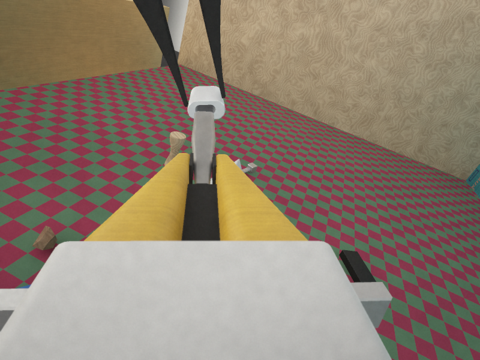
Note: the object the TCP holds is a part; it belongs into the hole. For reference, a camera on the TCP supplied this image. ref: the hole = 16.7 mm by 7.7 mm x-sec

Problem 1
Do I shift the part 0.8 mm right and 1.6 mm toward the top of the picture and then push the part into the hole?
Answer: Not yet. That move goes the wrong way. Roll the part 4° counterclockwise, as seen from its back end. Move the part 0.8 mm right and 1.6 mm toward the bottom of the picture. Then push it straight in.
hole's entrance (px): (205, 109)
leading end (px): (204, 113)
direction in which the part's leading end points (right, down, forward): [-0.09, -0.49, 0.87]
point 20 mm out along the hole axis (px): (205, 116)
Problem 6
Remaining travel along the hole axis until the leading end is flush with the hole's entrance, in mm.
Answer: Hard to tell from nearly end-on: roughly 0 to 21 mm. A side view would settle it.
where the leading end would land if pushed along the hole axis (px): (204, 107)
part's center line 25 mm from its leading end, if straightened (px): (203, 123)
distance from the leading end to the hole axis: 1.8 mm
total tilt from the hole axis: 1°
